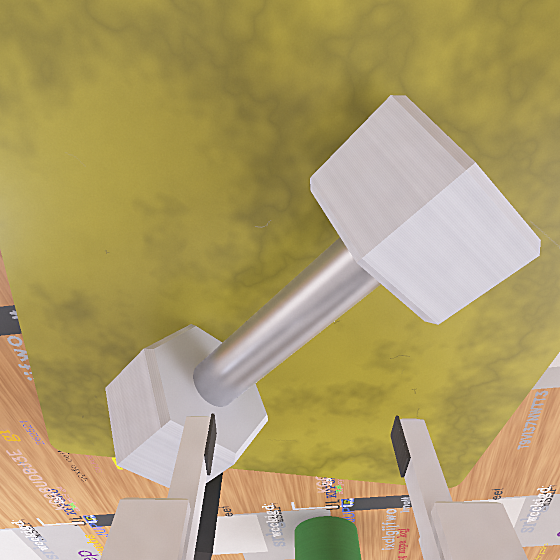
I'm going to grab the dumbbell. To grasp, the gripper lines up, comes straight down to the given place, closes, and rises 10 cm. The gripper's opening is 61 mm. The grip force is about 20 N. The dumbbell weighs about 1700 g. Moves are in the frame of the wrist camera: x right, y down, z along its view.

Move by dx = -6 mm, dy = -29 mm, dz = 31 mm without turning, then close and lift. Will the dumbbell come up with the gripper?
No.

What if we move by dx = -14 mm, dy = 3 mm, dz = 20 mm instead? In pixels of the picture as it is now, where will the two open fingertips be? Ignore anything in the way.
[187, 413] and [341, 415]

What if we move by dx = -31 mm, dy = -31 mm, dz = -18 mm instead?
[103, 342] and [307, 345]

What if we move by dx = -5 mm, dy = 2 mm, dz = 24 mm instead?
[211, 407] and [362, 409]

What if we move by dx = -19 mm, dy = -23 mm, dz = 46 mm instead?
[191, 337] and [324, 339]

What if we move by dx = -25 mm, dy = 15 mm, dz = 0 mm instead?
[143, 467] and [320, 469]

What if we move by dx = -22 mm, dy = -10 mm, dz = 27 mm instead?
[173, 375] and [321, 376]

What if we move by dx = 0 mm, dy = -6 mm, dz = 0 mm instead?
[215, 406] and [392, 409]

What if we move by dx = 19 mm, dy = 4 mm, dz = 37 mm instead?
[273, 403] and [412, 404]
